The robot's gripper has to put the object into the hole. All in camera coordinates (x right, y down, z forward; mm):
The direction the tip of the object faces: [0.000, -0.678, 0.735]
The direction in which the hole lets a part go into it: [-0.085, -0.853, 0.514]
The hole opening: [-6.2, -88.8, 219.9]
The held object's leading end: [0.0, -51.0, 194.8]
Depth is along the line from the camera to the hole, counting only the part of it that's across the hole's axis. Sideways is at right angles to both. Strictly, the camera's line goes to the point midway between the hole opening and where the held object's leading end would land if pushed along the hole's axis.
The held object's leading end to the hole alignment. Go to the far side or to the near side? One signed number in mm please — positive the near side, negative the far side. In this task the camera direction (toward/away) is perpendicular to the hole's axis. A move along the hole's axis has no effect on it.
-1.8
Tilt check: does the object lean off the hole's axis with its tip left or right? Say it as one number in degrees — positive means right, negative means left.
+3
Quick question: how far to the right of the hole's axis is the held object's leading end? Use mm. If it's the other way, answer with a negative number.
+2.5
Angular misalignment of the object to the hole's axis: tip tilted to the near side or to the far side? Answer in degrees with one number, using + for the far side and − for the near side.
+17
